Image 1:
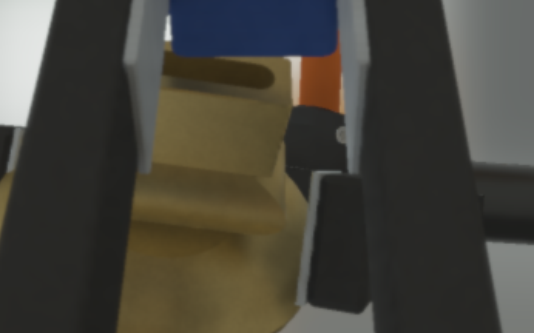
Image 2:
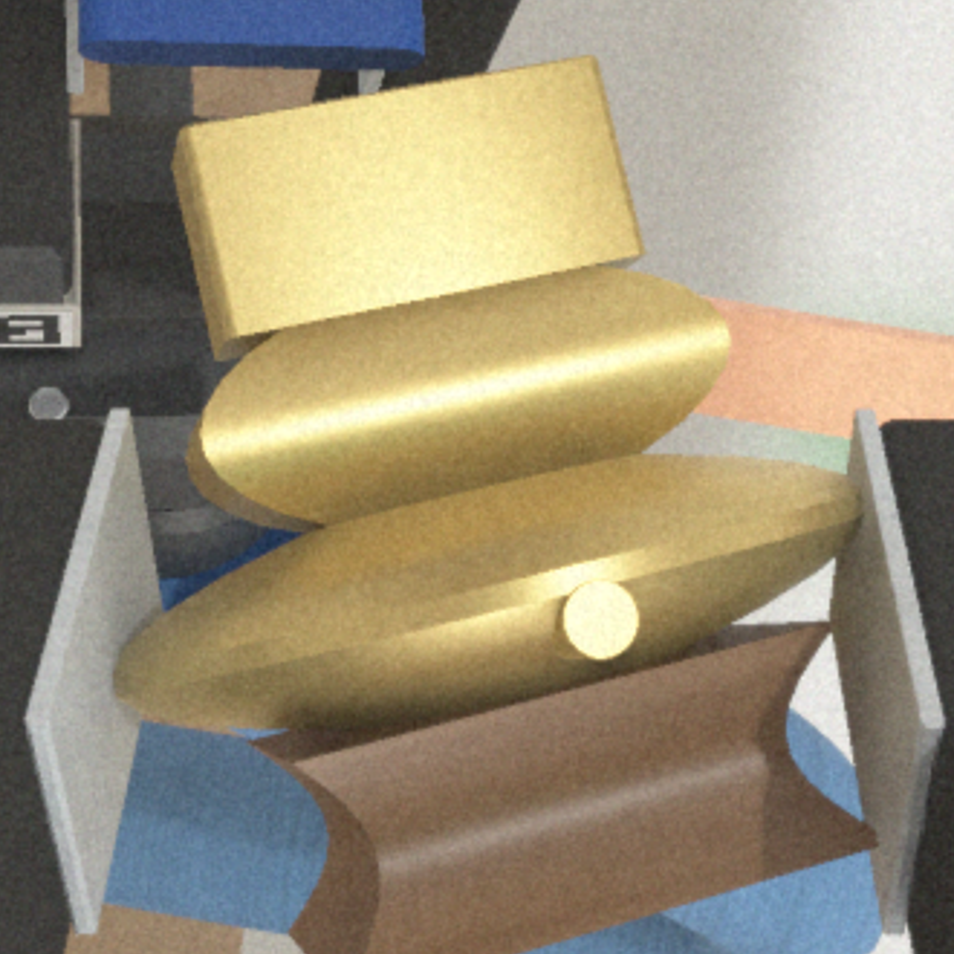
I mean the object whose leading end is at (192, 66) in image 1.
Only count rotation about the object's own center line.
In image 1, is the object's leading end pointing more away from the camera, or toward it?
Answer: toward

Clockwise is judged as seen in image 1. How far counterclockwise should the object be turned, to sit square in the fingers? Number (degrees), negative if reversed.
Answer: -14

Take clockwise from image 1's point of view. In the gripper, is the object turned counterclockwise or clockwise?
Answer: counterclockwise
